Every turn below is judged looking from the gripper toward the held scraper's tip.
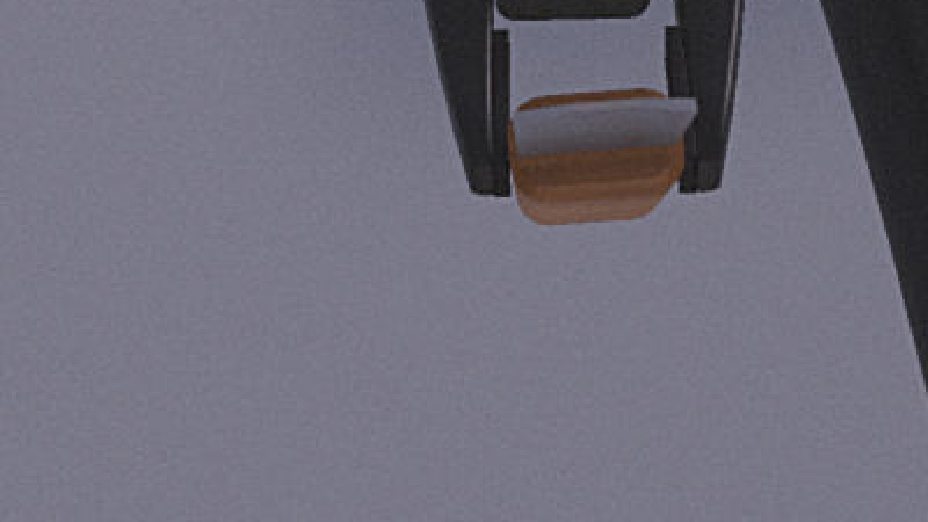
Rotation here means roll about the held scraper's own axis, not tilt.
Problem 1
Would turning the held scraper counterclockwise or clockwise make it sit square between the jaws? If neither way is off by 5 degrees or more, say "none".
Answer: none
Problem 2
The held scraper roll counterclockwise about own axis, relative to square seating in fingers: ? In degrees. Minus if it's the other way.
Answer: -3
